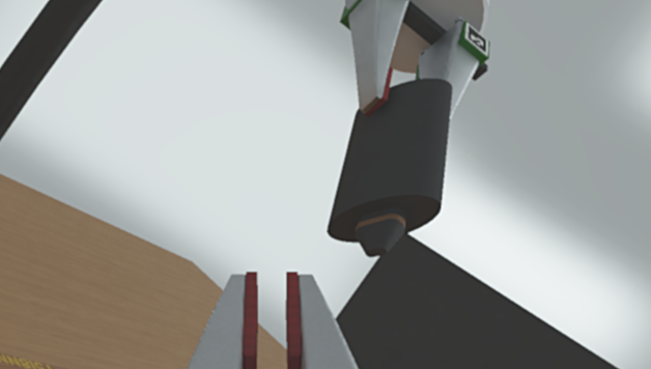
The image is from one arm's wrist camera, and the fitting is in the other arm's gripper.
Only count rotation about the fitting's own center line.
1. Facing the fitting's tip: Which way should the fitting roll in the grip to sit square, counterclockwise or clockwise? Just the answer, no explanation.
counterclockwise

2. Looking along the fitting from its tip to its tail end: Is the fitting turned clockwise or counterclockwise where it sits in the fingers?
clockwise

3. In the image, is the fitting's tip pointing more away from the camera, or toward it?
toward

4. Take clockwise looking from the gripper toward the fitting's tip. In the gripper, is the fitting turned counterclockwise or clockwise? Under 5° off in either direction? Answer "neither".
counterclockwise

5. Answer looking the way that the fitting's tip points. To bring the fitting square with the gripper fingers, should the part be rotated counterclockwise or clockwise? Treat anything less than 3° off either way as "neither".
clockwise
